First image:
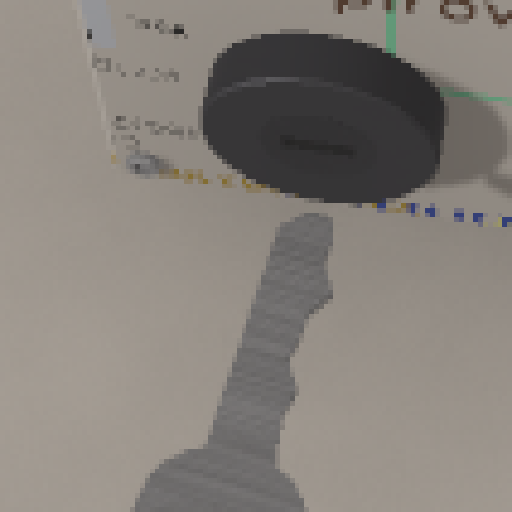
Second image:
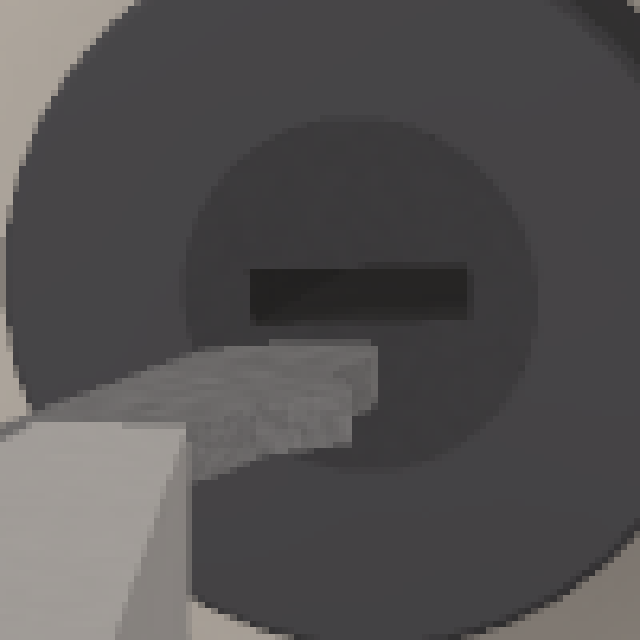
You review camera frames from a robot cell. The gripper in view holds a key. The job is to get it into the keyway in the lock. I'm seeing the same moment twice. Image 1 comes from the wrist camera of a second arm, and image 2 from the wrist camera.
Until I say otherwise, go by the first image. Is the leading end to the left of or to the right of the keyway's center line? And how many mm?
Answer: 2.1 mm right
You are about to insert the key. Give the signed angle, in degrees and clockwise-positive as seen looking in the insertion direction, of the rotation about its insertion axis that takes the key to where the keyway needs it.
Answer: -3°
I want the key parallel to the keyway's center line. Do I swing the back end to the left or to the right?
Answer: right
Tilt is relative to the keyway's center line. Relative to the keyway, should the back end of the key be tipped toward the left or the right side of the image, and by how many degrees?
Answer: Toward the right side, 6 degrees
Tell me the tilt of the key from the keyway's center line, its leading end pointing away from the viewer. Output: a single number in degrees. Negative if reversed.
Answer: 1
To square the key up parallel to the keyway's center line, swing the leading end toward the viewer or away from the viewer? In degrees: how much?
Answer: 1 degree toward
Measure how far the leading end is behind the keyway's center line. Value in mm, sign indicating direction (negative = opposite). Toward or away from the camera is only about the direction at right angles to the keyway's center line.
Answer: 1.1
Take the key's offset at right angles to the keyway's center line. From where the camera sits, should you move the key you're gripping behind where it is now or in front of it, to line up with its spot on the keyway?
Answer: In front
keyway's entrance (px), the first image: [318, 146]
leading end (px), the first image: [321, 218]
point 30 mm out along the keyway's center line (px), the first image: [273, 366]
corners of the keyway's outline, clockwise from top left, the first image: [281, 136], [354, 147], [354, 156], [281, 145]
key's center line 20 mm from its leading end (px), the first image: [274, 360]
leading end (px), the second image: [345, 368]
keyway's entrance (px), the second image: [359, 295]
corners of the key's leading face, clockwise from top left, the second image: [313, 340], [378, 344], [377, 395], [312, 391]
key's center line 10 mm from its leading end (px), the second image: [240, 411]
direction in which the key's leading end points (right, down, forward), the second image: [0.15, -0.09, 0.99]
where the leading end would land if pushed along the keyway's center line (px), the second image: [408, 325]
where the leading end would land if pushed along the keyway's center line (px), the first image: [333, 153]
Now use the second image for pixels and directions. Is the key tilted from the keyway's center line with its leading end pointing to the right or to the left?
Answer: right
